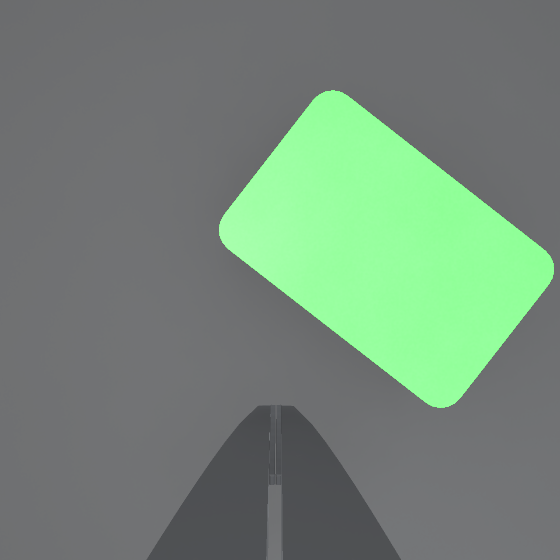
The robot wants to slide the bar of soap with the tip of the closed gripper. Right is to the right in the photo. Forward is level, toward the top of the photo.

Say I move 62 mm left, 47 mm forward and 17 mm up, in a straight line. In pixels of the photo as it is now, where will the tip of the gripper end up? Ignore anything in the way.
(9, 229)

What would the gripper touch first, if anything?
Nothing

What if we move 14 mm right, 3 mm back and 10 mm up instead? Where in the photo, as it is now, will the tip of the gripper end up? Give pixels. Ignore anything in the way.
(333, 431)

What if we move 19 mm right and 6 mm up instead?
(351, 415)
